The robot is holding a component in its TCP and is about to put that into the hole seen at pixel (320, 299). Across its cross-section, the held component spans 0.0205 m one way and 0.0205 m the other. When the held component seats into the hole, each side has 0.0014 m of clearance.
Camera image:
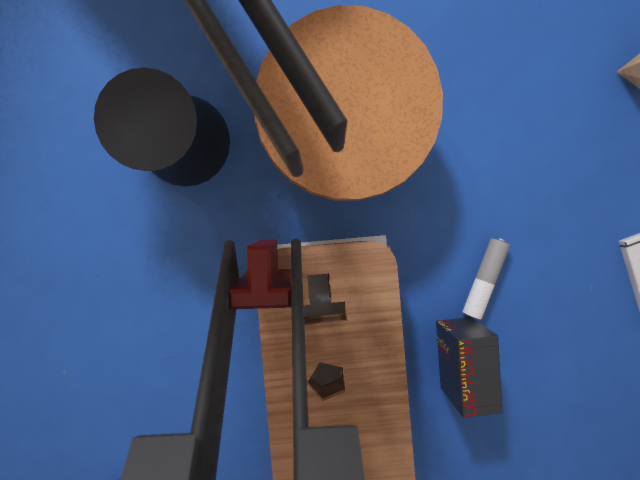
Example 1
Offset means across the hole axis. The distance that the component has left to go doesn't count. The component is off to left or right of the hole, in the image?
Left
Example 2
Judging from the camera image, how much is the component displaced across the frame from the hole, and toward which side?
23.7 mm toward the left
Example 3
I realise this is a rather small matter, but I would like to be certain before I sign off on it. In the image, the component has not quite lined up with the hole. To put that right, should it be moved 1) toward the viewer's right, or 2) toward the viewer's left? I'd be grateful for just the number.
1
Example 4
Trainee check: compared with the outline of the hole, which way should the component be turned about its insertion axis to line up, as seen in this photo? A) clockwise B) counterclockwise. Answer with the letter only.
B
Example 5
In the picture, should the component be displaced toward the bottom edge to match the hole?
Yes
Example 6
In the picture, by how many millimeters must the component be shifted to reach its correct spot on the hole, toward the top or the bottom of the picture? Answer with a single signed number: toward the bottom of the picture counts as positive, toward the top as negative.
+18.2 mm
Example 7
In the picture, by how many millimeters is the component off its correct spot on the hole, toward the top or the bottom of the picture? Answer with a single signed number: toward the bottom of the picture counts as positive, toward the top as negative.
-18.2 mm
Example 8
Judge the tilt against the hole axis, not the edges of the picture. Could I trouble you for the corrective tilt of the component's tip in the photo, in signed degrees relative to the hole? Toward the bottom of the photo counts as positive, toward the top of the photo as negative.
+2°
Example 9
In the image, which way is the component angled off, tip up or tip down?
Tip up
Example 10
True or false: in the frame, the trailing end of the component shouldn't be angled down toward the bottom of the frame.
True
